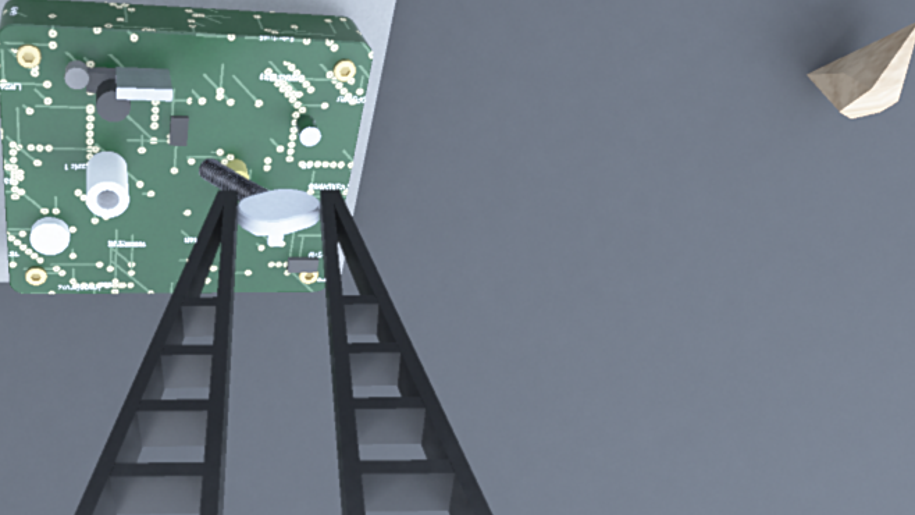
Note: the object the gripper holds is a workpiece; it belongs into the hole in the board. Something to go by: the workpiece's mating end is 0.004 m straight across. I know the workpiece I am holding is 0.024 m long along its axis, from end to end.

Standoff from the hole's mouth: 10.6 mm
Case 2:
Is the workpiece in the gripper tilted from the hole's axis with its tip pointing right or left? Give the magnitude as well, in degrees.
Left, 29 deg
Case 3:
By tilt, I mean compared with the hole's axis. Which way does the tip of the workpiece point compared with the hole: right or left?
Left
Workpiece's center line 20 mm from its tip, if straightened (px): (221, 234)
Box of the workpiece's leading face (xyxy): [197, 157, 217, 179]
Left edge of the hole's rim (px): (95, 201)
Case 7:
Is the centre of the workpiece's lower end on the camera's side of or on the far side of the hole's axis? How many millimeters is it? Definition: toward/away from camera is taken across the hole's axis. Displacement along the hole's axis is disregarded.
Camera's side, 10.9 mm
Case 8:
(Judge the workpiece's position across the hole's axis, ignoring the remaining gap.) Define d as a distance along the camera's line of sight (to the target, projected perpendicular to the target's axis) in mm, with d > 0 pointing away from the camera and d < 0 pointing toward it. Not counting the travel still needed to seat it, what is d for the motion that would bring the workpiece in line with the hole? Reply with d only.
10.9
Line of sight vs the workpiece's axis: 41 deg
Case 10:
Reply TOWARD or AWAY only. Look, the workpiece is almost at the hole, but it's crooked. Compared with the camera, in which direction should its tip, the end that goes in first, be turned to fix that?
TOWARD
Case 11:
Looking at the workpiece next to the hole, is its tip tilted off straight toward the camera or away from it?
Its tip is tilted off away from the camera.
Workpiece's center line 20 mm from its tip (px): (280, 212)
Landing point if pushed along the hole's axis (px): (201, 138)
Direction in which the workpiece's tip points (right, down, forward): [-0.62, -0.39, 0.68]
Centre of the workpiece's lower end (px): (207, 168)
